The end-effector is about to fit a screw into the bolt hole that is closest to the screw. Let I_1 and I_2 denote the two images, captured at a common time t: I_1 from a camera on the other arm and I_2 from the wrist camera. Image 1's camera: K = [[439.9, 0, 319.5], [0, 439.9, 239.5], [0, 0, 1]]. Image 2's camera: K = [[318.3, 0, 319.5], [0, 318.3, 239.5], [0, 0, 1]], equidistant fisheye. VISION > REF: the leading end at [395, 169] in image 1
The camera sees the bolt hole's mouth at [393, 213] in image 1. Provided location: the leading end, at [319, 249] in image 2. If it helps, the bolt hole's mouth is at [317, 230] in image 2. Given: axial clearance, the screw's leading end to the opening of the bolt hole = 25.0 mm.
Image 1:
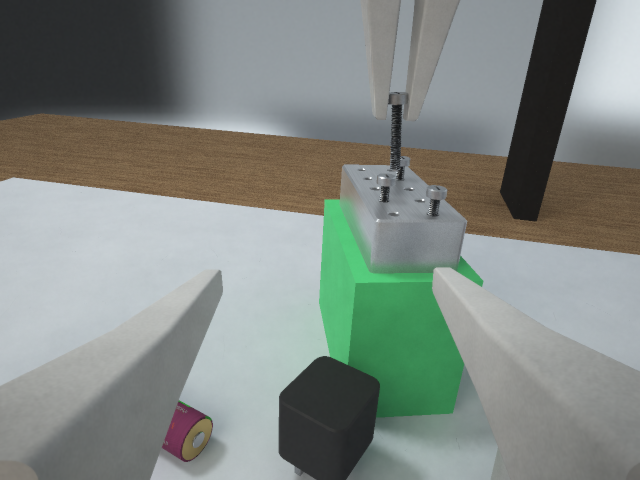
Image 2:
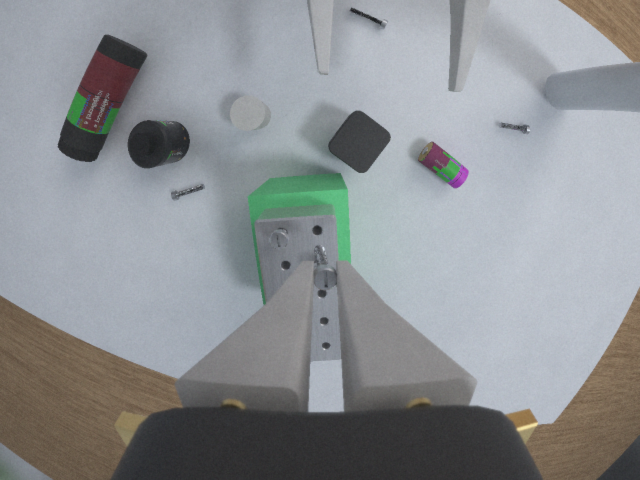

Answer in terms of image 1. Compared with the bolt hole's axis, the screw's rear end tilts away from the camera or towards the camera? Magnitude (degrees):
1° towards
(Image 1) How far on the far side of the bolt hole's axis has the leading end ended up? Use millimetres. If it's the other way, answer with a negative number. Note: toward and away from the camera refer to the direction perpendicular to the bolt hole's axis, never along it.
+3
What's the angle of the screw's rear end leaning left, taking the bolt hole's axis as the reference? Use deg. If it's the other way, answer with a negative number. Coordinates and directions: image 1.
+5
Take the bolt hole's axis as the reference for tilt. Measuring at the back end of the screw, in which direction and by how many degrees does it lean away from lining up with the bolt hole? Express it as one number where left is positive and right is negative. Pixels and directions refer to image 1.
+5°
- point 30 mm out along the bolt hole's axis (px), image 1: [400, 162]
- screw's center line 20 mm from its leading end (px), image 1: [396, 132]
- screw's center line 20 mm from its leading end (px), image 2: [321, 262]
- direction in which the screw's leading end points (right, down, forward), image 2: [-0.08, -0.32, 0.94]
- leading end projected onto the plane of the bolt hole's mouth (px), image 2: [319, 235]
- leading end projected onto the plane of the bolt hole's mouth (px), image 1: [390, 211]
